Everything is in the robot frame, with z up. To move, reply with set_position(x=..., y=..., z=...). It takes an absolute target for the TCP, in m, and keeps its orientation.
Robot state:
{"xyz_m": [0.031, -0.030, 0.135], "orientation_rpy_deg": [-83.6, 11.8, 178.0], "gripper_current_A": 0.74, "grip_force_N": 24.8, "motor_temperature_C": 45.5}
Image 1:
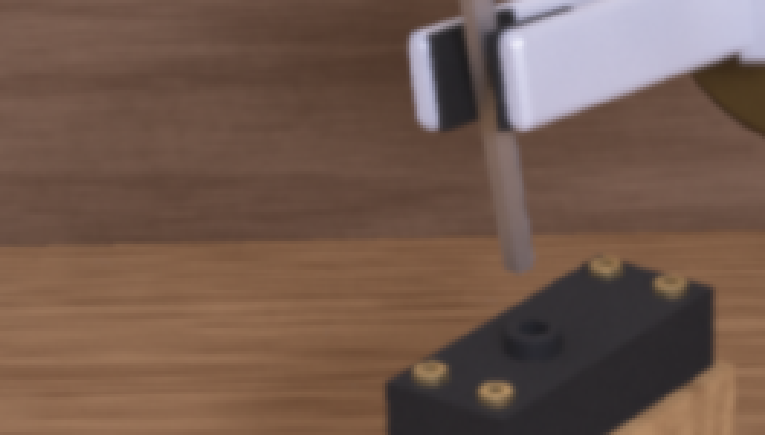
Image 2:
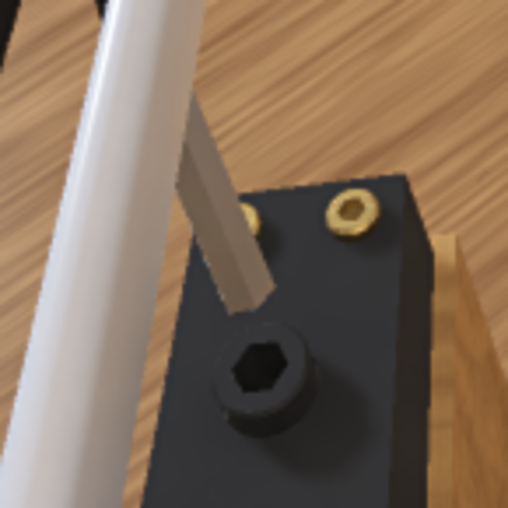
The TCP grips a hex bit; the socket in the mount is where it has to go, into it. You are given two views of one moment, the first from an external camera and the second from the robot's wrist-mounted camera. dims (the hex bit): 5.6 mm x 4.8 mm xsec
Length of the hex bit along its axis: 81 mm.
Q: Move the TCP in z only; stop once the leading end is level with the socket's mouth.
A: set_position(x=0.031, y=-0.030, z=0.123)
